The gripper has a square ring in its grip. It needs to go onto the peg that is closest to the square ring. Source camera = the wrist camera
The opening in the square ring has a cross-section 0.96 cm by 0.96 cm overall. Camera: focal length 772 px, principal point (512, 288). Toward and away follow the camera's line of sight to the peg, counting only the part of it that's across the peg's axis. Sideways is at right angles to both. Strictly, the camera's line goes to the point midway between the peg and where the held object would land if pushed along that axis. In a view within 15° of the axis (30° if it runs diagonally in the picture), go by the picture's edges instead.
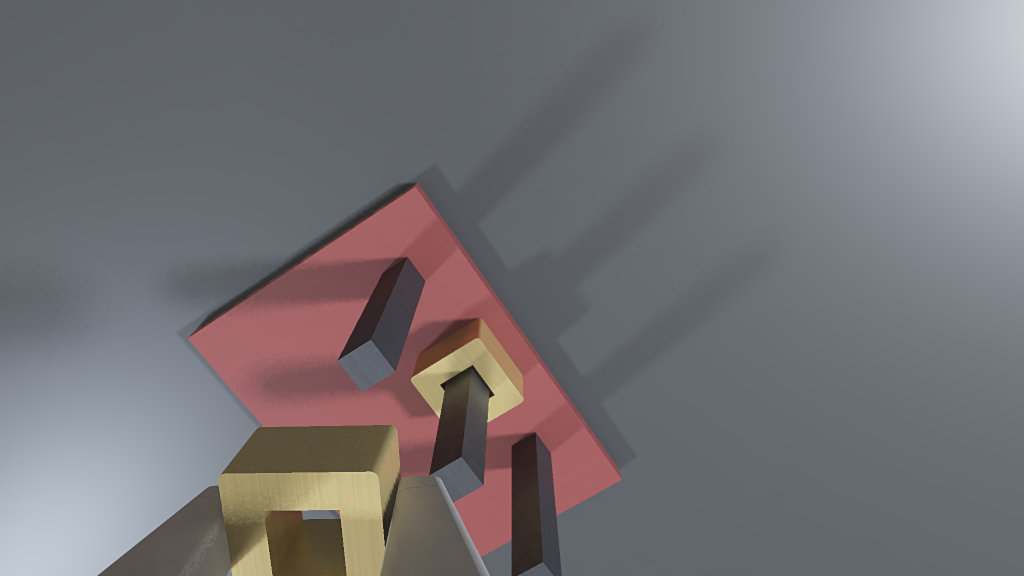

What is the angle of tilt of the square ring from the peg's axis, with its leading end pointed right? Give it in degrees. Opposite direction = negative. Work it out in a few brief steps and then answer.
Leading end at (332, 489)
10 mm back along its center line: (312, 529)
If it were straight, that would be at (315, 533)
The difference has a component of 4.1 px left
At about 7.73 px/mm, that's 4.1 / 7.73 = 0.5 mm
Its rear end leans asin(0.5 / 10) = 3° that way, so its leading end points right
Answer: 3
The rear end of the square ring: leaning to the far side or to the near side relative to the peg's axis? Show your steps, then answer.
Leading end at (332, 489)
10 mm back along its center line: (312, 529)
If it were straight, that would be at (315, 533)
The difference has a component of 2.6 px to the near side
At about 6.41 px/mm, that's 2.6 / 6.41 = 0.4 mm
Its rear end leans asin(0.4 / 10) = 2° that way, so its leading end points to the far side
Answer: Near side
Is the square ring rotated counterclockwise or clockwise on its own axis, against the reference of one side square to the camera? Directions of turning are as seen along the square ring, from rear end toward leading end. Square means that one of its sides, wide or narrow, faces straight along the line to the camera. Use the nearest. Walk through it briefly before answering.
Across its leading end, its midline runs from (263, 490) to (402, 488)
Square to the camera, that would run from (267, 459) to (396, 518)
So it's rolled about 29° counterclockwise
Answer: Counterclockwise
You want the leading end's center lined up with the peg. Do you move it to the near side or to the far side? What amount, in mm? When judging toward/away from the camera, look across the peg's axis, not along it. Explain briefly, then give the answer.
Leading end at (332, 489), peg at (366, 366)
Gap along the axis ≈ 34.3 mm
Pushed straight on, it lands at (373, 383)
Its miss has a component of 13.3 px to the far side
Scale that way ≈ 4.9 px/mm
Offset = 13.3 / 4.9 = 2.7 mm
Answer: Near side, 2.7 mm
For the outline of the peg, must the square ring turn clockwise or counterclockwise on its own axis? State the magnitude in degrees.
Counterclockwise, 31°
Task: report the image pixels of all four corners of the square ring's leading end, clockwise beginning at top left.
(254, 426), (397, 423), (407, 549), (271, 551)
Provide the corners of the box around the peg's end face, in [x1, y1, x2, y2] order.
[337, 339, 395, 392]
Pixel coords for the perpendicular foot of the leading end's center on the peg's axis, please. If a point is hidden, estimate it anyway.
(323, 468)
